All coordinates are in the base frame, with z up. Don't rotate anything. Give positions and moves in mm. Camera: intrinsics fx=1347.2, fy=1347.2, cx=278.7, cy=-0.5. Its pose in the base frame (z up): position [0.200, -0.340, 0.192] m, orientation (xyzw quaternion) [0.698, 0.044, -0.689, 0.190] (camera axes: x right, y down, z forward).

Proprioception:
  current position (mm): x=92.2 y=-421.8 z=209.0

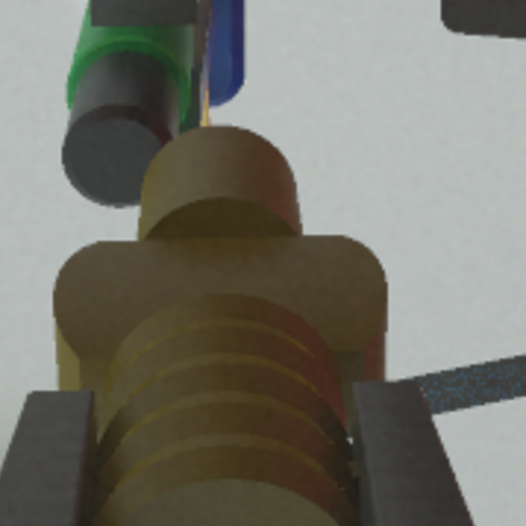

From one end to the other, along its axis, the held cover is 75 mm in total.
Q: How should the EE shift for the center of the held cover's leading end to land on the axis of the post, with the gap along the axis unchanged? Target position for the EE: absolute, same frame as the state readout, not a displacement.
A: x=92.2 y=-419.4 z=223.3
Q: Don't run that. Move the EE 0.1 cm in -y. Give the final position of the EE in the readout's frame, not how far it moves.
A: x=92.2 y=-422.8 z=209.0
